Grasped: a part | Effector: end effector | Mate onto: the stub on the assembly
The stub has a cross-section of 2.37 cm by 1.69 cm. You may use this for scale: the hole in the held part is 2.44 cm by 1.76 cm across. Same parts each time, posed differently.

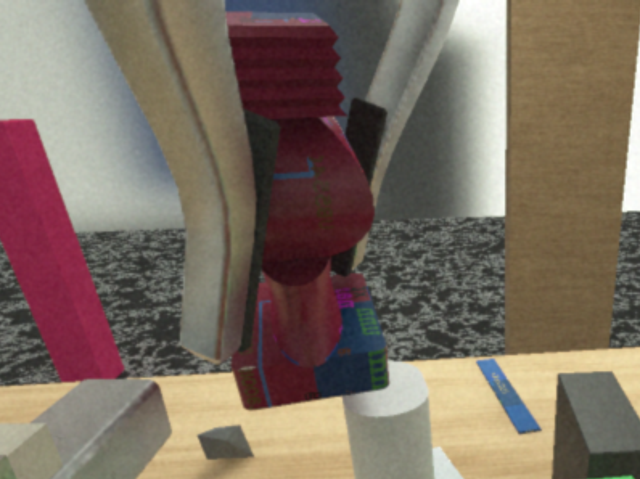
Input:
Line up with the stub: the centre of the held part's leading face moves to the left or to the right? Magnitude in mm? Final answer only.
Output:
right, 12.5 mm

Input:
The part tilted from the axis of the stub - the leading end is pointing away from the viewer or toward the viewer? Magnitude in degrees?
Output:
away, 7.8 degrees

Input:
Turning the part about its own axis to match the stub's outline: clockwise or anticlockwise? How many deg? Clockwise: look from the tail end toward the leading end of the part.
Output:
clockwise, 1.5 degrees
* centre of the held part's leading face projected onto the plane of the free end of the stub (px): (320,391)

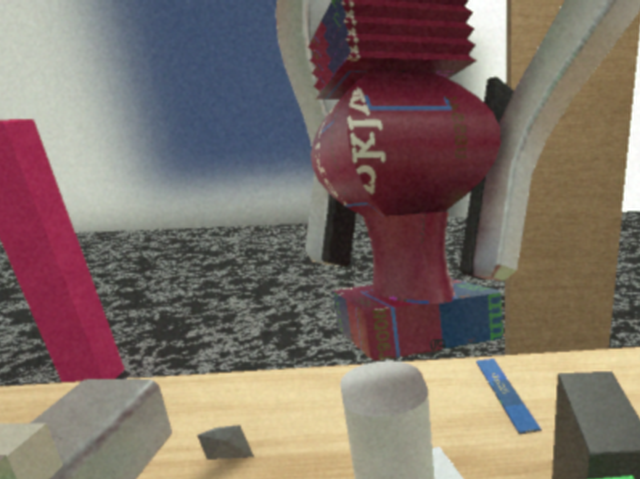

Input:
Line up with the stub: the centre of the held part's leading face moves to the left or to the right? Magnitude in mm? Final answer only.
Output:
left, 7.2 mm

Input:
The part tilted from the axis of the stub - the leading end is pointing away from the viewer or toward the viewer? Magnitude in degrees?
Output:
toward, 10.6 degrees

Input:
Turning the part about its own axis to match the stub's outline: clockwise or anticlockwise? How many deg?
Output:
clockwise, 8.7 degrees
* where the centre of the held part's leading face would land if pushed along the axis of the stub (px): (419,381)

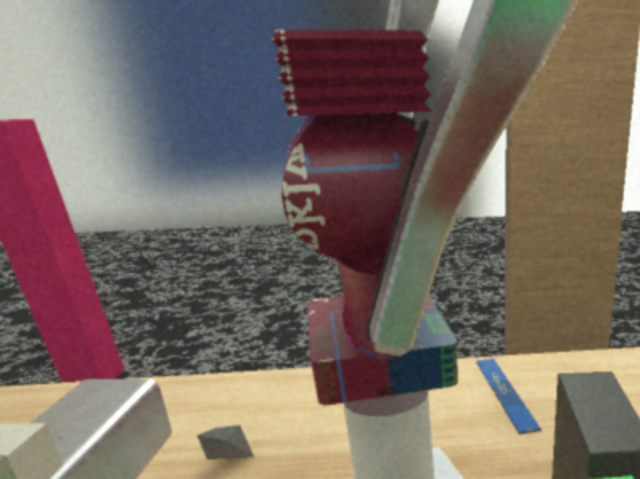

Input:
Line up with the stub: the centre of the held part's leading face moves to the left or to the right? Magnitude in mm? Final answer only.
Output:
0.0 mm

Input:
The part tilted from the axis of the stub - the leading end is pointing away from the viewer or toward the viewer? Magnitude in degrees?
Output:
0.0 degrees

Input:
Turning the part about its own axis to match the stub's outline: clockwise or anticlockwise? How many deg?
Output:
0.0 degrees
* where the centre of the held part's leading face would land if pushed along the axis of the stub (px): (383,386)

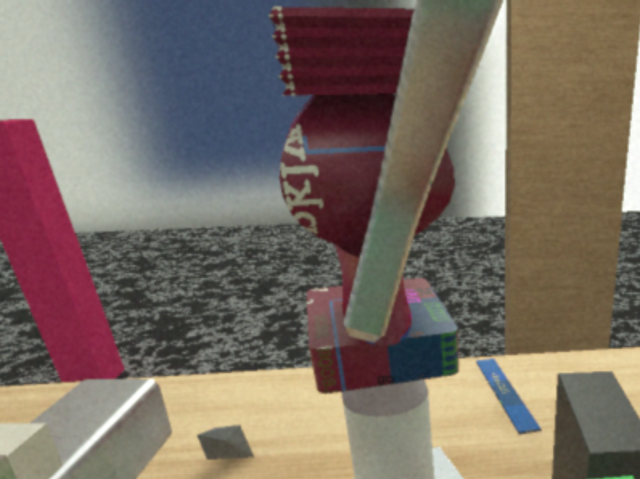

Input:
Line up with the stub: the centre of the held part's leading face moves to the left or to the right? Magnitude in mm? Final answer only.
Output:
left, 0.2 mm

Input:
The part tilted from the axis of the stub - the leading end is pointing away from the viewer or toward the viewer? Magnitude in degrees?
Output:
toward, 0.1 degrees

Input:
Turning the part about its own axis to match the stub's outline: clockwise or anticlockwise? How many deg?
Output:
0.0 degrees
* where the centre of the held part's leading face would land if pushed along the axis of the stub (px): (384,386)

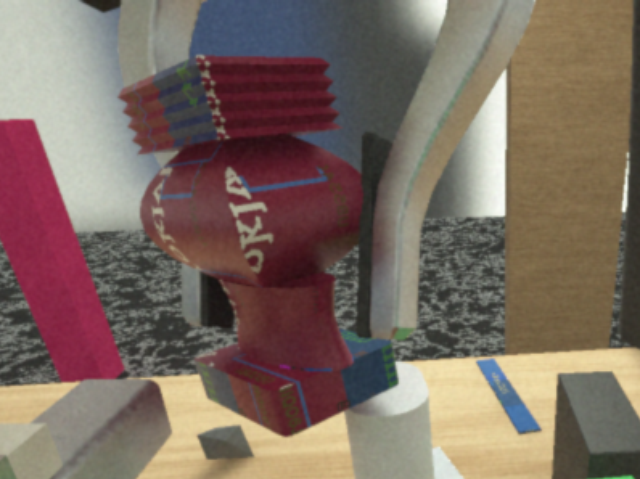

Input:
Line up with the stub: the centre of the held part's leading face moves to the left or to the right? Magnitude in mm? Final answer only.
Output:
right, 15.6 mm

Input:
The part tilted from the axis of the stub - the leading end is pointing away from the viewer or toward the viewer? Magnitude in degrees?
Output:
toward, 5.8 degrees

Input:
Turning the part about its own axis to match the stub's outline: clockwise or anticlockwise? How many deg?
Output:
clockwise, 32.0 degrees
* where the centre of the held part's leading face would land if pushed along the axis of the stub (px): (303,400)

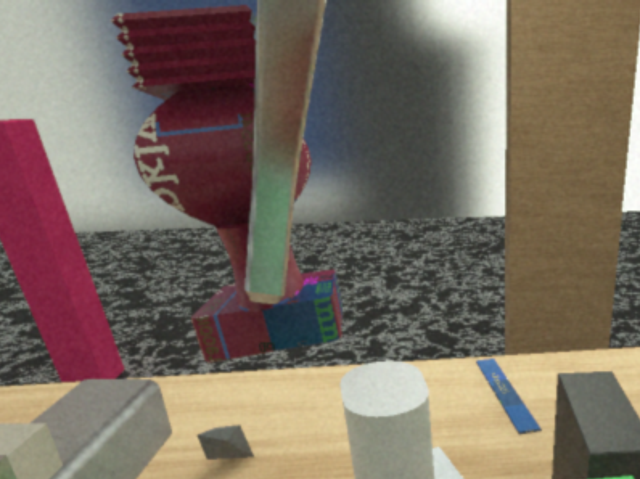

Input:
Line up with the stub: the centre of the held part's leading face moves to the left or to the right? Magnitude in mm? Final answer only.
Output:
right, 18.1 mm

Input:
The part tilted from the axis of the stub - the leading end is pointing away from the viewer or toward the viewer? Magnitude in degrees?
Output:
toward, 7.3 degrees

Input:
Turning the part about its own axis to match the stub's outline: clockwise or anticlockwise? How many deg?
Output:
anticlockwise, 2.9 degrees
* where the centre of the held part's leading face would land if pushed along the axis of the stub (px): (290,367)

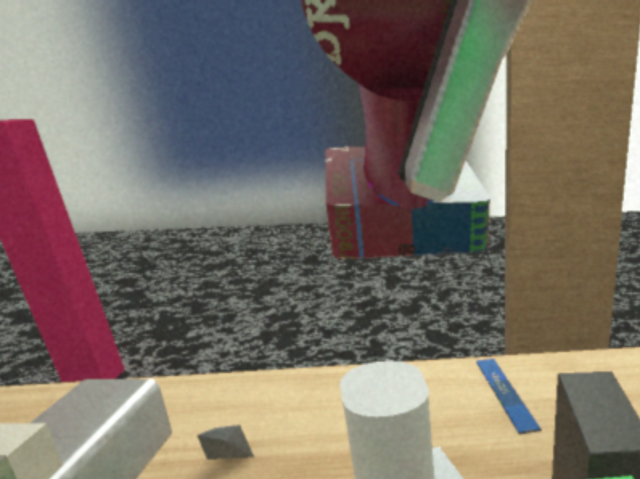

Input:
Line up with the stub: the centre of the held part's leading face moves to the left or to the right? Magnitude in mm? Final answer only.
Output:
left, 6.7 mm

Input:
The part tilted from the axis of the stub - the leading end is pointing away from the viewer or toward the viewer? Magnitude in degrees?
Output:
away, 9.0 degrees

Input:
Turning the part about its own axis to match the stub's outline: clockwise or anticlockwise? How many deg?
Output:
anticlockwise, 3.5 degrees
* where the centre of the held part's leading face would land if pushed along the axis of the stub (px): (416,379)

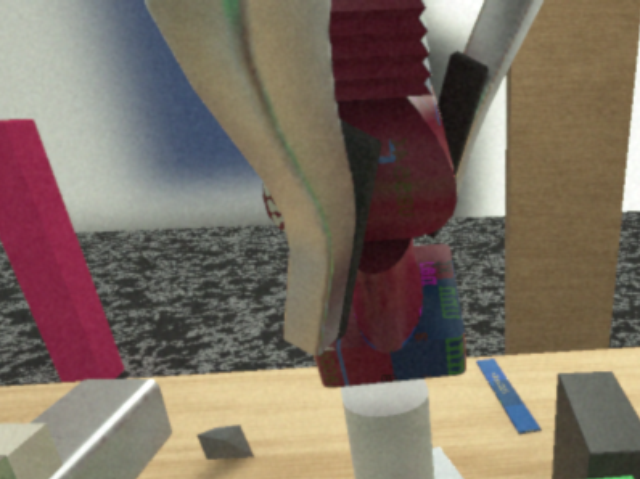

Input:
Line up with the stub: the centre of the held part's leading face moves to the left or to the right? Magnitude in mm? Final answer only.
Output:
left, 3.2 mm

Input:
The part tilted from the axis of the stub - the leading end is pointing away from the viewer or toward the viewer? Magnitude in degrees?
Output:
away, 13.6 degrees

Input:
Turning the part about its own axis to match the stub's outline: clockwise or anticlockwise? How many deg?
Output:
anticlockwise, 8.9 degrees
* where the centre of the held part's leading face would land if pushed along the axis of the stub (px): (400,387)
